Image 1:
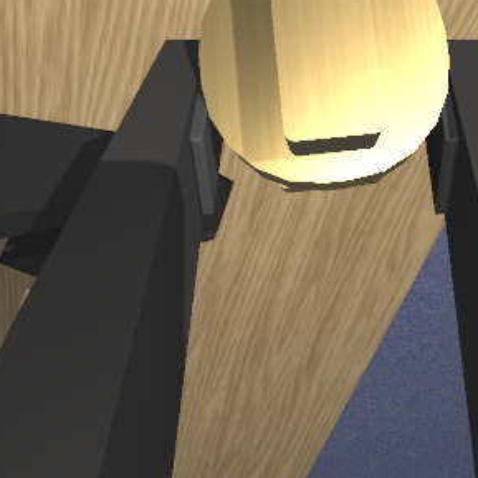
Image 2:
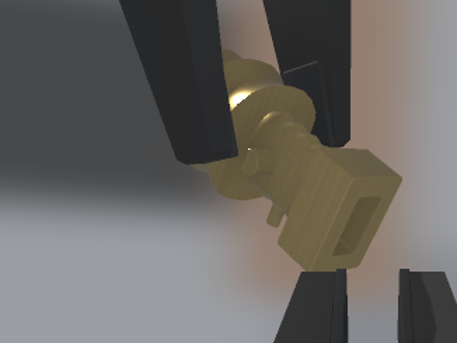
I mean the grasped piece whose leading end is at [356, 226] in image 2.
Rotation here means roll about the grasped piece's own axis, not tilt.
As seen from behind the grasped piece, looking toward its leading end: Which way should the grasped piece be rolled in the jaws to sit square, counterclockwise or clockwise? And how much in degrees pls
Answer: clockwise, 6.0°
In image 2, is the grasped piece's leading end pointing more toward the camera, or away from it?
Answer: toward
